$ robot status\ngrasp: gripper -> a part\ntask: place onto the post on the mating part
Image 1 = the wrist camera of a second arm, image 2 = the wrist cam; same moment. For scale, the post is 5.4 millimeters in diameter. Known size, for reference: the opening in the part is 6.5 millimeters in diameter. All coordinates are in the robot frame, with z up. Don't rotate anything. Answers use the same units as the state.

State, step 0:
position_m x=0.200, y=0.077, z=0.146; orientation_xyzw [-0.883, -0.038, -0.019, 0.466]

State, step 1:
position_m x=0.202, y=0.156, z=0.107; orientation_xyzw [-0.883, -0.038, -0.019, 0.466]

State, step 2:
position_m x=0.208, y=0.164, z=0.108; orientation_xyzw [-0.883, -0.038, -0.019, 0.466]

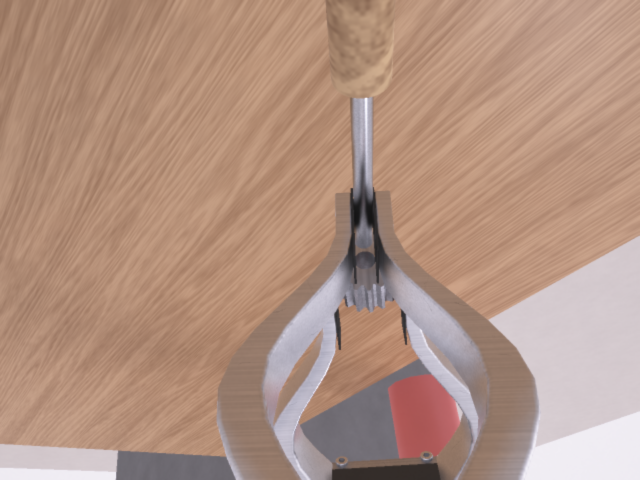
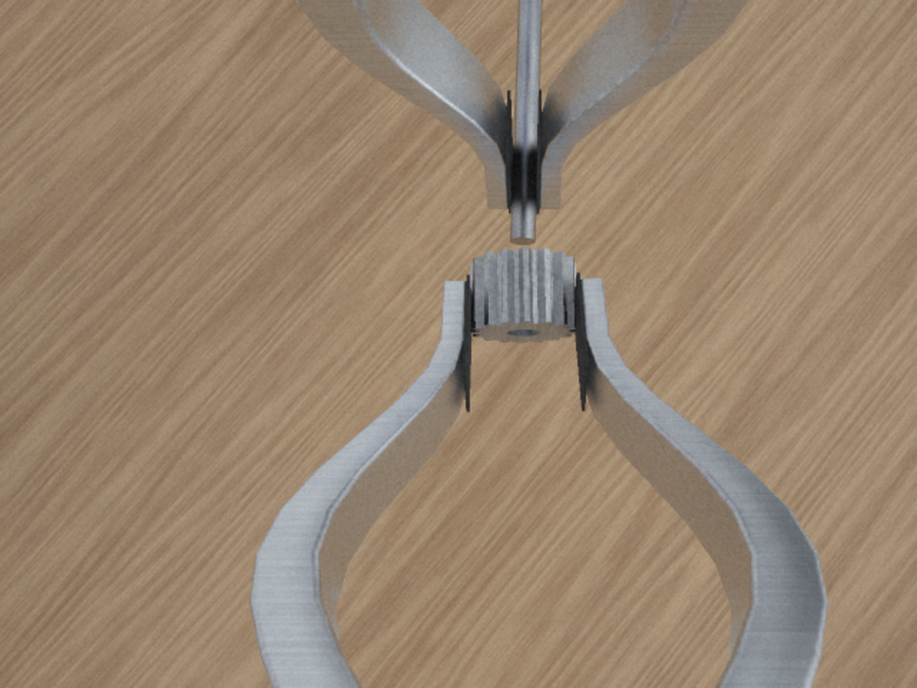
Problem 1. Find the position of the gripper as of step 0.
x=0.200, y=0.077, z=0.146
